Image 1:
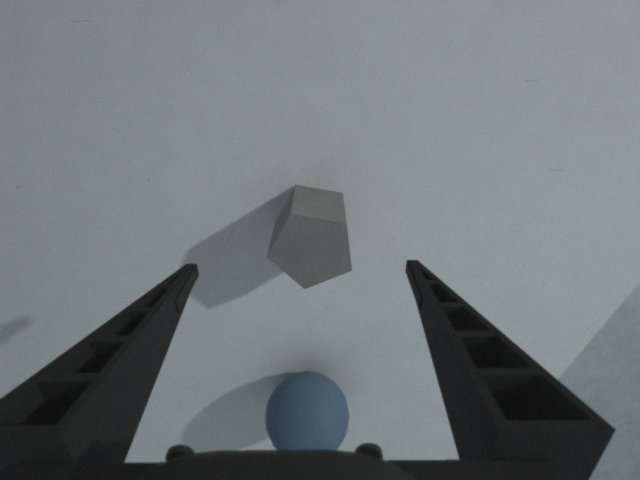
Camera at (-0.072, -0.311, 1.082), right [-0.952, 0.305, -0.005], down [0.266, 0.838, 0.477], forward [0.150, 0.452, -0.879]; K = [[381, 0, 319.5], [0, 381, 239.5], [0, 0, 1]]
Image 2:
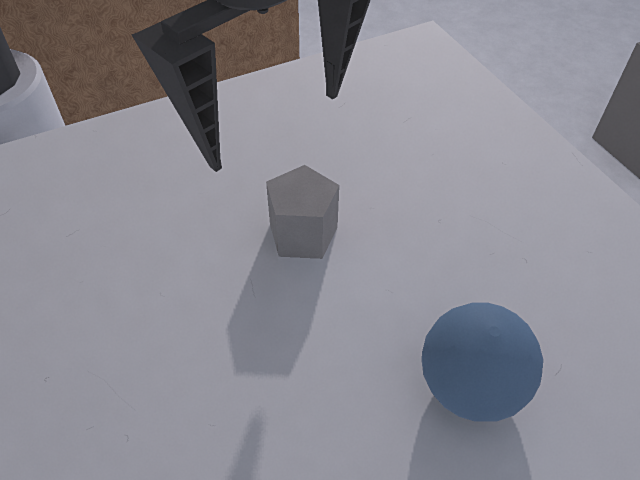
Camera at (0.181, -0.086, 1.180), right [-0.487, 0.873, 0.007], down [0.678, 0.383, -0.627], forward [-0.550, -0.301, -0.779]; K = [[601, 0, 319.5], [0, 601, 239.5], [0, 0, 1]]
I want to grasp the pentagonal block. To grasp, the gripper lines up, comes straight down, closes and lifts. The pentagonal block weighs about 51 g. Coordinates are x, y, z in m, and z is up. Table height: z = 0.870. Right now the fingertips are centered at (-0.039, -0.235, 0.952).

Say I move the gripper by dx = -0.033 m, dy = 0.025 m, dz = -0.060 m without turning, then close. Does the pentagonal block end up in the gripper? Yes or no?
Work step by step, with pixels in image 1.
Open fingertips: (302, 232) and (452, 229)
Their height above the table: 0.022 m
Way in: a finger hits the pentagonal block at (300, 253).
Answer: No
